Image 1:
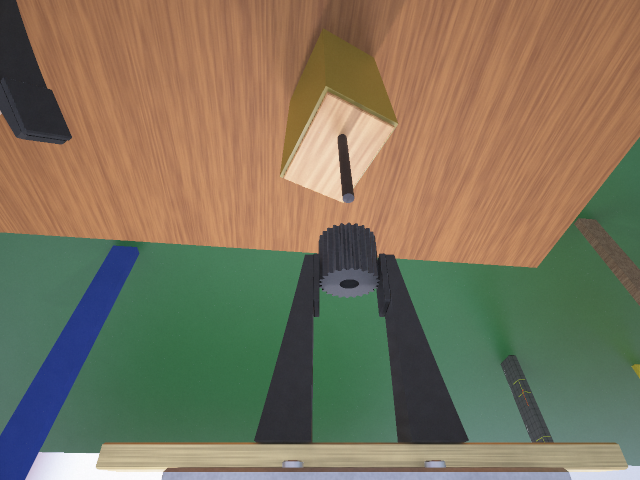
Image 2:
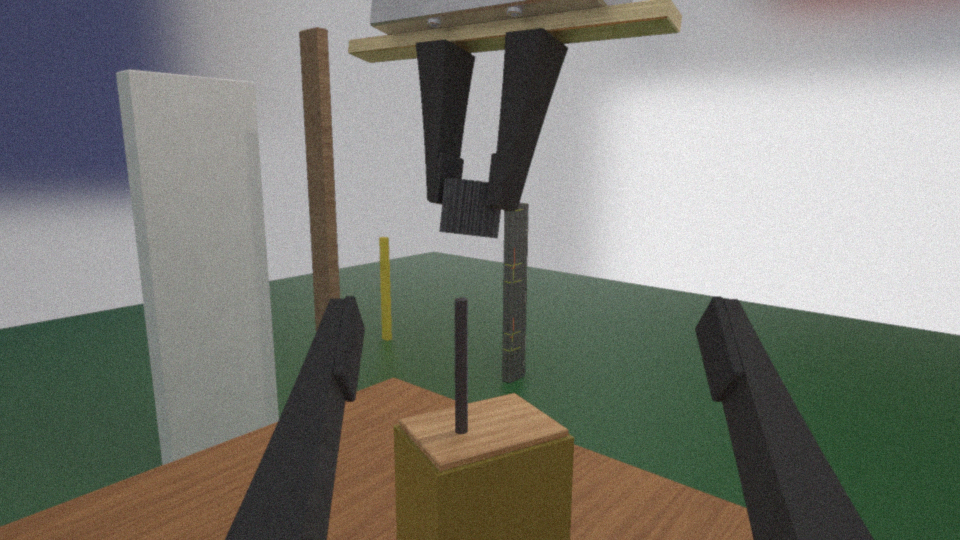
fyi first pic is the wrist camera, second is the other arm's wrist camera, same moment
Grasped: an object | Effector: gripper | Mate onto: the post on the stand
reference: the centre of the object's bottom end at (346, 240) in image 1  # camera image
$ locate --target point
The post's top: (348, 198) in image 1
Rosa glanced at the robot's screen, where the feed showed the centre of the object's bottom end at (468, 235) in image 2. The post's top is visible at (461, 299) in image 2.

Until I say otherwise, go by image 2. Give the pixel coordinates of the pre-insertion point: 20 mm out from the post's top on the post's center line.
(461, 247)
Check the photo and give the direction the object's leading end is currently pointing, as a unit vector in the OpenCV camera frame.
[-0.11, 0.99, 0.06]
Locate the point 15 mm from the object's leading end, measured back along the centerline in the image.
(473, 195)
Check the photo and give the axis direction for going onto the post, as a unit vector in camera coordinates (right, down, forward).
[-0.01, 0.98, 0.21]
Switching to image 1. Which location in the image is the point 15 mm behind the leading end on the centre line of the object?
(348, 273)
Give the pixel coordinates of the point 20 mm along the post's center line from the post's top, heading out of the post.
(351, 228)
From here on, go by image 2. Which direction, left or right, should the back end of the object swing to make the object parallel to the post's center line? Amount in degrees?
Left, 6 degrees
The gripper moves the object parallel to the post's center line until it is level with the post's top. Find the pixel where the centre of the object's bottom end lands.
(468, 299)
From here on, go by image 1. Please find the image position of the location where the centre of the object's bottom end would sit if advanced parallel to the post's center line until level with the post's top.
(343, 201)
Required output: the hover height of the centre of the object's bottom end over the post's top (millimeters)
24.5 mm
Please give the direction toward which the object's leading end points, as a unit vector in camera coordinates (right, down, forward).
[0.00, -0.81, 0.58]
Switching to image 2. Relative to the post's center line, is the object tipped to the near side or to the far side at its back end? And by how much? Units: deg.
Far side, 8 degrees
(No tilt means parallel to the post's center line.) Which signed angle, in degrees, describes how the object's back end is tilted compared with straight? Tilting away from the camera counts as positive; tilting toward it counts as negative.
+8°
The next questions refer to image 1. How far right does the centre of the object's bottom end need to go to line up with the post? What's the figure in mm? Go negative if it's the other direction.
2.3
